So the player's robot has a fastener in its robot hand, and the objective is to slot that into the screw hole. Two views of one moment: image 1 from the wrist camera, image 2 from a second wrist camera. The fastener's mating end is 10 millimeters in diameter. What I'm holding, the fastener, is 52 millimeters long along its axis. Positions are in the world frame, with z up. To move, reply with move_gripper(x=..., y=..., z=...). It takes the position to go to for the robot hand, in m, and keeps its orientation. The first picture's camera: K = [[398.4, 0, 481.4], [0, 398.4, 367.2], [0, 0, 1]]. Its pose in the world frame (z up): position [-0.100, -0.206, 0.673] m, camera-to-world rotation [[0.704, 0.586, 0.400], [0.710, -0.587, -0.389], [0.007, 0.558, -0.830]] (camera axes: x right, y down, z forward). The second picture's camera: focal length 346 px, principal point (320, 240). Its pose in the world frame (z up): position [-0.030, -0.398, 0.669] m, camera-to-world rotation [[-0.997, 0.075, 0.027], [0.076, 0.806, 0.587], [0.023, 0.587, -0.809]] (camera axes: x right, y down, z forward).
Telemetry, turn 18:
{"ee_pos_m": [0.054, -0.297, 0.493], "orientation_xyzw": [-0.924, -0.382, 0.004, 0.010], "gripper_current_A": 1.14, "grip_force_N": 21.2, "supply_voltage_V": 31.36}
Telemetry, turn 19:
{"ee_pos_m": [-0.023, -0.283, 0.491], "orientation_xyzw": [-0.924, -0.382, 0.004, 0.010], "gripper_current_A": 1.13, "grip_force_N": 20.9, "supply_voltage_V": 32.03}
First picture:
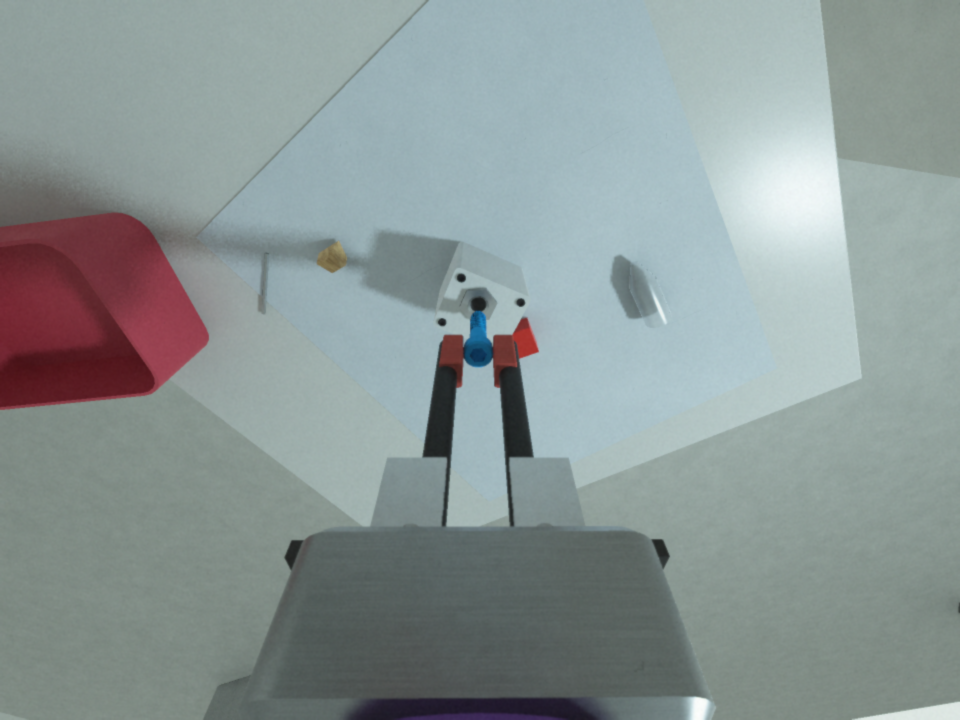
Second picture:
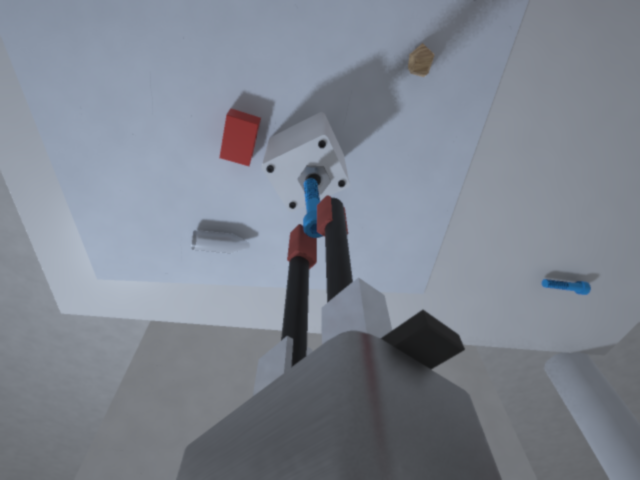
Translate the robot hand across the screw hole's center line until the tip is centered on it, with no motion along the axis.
move_gripper(x=-0.026, y=-0.280, z=0.491)
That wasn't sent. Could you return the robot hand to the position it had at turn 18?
move_gripper(x=0.054, y=-0.297, z=0.493)
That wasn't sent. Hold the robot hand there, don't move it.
move_gripper(x=-0.023, y=-0.283, z=0.491)
